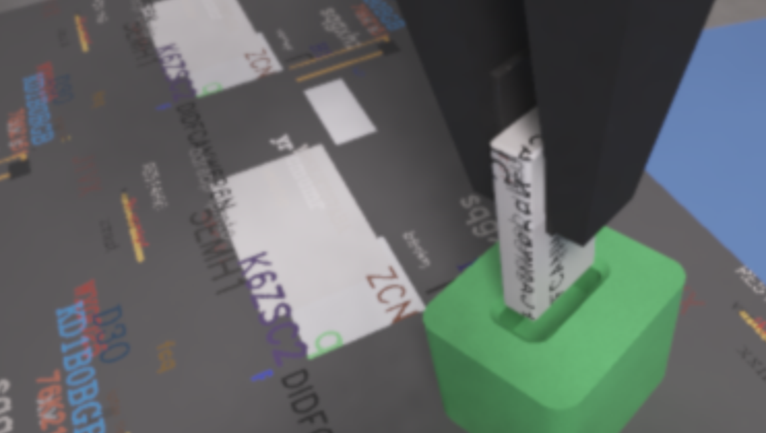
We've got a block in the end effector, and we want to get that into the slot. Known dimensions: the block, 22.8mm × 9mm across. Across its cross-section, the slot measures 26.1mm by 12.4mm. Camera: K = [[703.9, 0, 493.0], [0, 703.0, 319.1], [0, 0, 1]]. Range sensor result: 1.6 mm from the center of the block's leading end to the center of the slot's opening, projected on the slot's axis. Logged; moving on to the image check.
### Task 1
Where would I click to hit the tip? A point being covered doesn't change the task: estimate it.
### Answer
[549, 282]
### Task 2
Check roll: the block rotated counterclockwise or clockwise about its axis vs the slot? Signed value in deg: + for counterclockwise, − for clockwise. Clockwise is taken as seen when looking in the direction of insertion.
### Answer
0
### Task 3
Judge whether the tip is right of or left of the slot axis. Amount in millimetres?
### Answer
left, 0.2 mm
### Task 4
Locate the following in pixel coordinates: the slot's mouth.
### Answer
[551, 290]
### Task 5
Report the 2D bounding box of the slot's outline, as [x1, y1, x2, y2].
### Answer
[493, 246, 606, 340]
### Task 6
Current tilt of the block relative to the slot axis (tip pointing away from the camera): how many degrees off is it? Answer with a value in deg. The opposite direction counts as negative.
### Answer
0
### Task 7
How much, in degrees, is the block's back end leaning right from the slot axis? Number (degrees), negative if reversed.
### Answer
0
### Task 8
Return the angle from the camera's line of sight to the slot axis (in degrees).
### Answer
41°
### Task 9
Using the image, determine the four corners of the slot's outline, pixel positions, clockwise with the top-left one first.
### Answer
[493, 313], [563, 246], [606, 268], [537, 340]
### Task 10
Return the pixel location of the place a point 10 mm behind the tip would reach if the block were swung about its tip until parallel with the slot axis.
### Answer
[549, 252]
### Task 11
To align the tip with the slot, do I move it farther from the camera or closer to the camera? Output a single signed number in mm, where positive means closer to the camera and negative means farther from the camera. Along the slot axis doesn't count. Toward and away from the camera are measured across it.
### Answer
0.9
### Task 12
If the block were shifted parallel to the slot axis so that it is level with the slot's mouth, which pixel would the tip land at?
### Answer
[550, 287]
